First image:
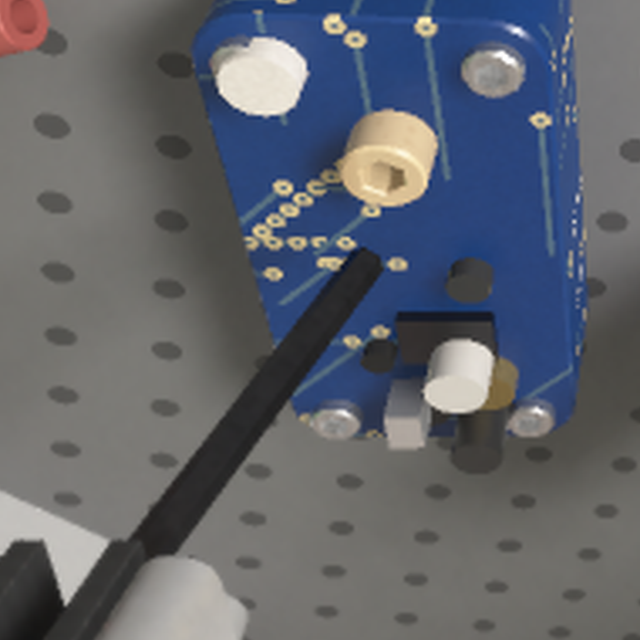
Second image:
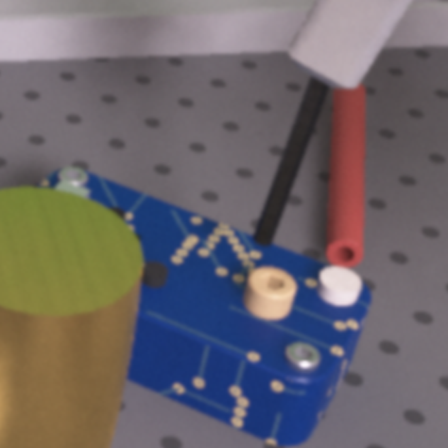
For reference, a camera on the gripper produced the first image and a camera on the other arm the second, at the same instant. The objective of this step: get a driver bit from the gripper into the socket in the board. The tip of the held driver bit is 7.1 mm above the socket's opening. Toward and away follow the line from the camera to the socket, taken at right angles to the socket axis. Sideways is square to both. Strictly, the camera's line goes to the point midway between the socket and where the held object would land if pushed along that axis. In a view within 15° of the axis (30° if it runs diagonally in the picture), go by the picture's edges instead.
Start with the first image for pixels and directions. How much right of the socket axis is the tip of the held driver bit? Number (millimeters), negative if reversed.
1.0
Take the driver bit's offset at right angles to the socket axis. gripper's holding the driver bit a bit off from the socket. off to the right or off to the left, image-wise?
to the right
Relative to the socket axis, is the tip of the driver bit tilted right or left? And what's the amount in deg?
17° right
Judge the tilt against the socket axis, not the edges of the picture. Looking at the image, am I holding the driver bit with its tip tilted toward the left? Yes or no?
No
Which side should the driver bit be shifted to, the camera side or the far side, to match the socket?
The camera side, 3.7 mm.
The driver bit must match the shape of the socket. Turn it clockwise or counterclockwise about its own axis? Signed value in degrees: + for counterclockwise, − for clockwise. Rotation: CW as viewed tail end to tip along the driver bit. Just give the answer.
-5
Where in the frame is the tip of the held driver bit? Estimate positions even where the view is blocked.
(368, 259)
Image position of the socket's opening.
(382, 178)
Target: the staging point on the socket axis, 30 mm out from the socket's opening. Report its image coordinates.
(299, 445)
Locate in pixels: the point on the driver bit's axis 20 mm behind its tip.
(241, 428)
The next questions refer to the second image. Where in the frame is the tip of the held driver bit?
(261, 242)
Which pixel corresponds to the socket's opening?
(272, 281)
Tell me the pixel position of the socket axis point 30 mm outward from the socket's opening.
(308, 147)
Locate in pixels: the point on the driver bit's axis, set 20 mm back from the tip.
(298, 141)
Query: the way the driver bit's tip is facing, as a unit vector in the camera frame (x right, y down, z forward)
[-0.23, 0.89, 0.39]
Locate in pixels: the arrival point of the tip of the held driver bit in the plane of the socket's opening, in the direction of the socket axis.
(253, 272)
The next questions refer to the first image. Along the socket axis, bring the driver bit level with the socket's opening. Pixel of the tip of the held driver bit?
(385, 205)
